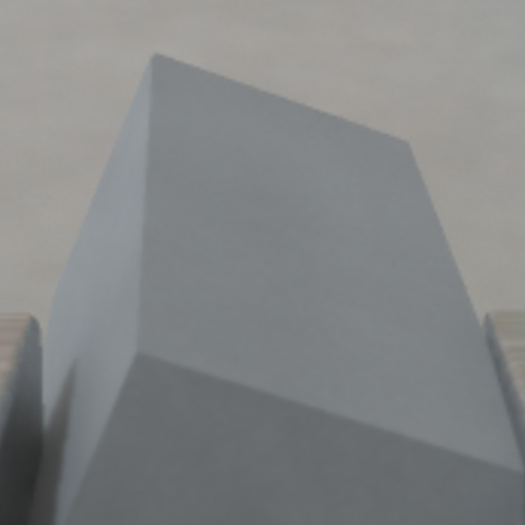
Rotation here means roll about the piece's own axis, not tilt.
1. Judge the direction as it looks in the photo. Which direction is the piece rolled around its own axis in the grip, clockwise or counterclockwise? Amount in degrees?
clockwise, 21.8°
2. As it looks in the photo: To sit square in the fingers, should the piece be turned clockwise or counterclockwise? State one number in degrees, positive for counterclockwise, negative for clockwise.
21.8
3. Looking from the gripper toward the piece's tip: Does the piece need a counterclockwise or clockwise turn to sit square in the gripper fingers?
counterclockwise
